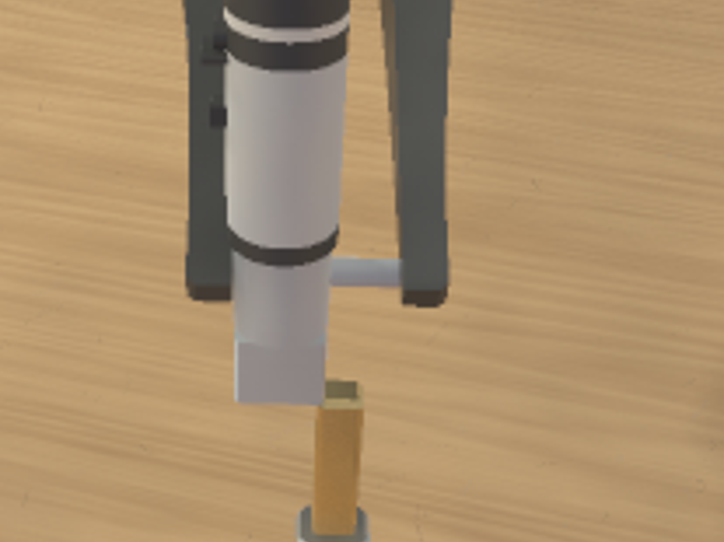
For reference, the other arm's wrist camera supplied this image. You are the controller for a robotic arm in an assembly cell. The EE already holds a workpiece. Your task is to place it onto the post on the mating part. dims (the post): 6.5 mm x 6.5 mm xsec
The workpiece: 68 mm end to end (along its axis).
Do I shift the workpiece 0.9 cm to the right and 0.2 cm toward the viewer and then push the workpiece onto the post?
Yes. It's already straight, so go ahead.
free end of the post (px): [340, 389]
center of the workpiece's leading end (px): [279, 379]
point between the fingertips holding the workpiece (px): [317, 295]
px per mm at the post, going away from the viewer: 4.2
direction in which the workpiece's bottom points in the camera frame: [-0.04, 0.79, 0.62]
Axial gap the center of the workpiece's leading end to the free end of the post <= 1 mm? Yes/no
yes
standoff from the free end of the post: 0.0 cm
